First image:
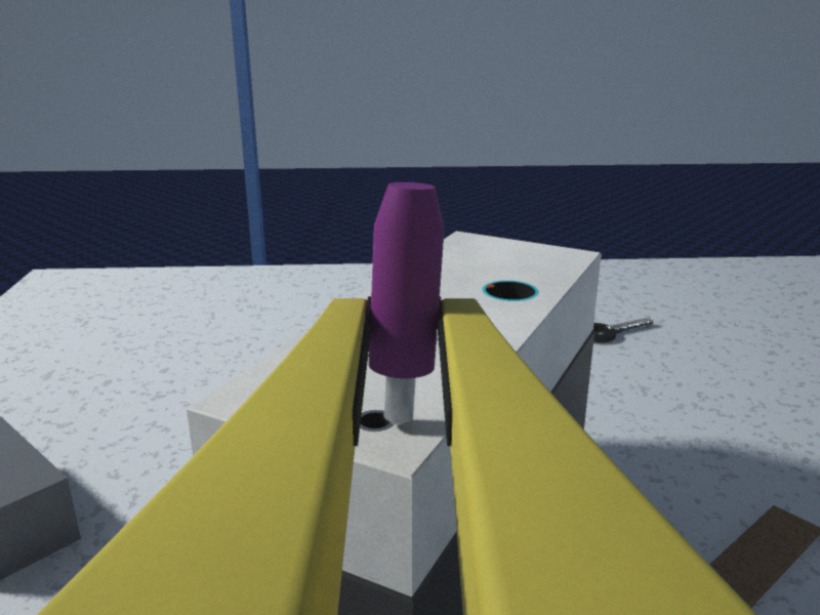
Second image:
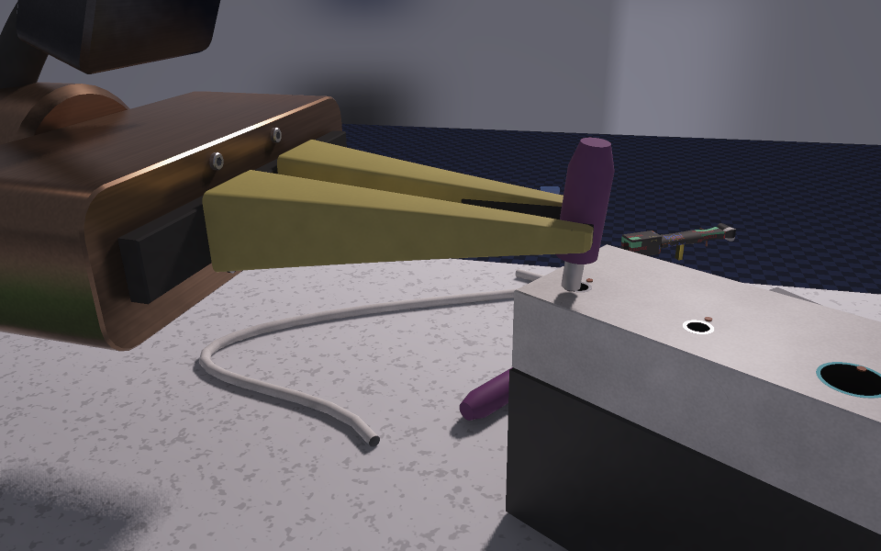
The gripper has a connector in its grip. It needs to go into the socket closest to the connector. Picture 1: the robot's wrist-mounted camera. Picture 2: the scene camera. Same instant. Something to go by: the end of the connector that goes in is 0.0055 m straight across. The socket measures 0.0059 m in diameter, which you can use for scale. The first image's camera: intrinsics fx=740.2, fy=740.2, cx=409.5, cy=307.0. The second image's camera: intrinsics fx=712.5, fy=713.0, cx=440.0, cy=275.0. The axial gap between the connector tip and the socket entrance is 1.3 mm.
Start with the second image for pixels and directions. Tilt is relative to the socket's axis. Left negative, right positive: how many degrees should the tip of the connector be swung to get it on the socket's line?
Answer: 5°

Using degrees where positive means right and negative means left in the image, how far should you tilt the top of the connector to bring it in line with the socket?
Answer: -5°

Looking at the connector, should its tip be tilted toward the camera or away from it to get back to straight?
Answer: toward

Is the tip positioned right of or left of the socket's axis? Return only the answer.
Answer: Left

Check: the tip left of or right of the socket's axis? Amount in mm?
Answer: Left, 2.4 mm

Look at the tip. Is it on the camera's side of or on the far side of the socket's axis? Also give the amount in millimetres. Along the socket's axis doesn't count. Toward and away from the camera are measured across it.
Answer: Camera's side, 4.2 mm

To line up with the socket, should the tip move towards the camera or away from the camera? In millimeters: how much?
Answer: Away, 4.2 mm
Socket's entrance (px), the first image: (375,420)
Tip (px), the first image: (398,420)
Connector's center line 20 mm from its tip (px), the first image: (404,318)
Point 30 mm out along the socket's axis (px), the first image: (371,272)
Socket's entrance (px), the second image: (578,286)
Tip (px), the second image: (570,288)
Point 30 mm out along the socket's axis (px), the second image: (585,188)
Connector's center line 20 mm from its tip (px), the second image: (581,225)
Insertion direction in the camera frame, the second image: [0.01, 0.91, 0.40]
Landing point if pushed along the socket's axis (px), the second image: (569,292)
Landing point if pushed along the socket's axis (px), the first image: (398,426)
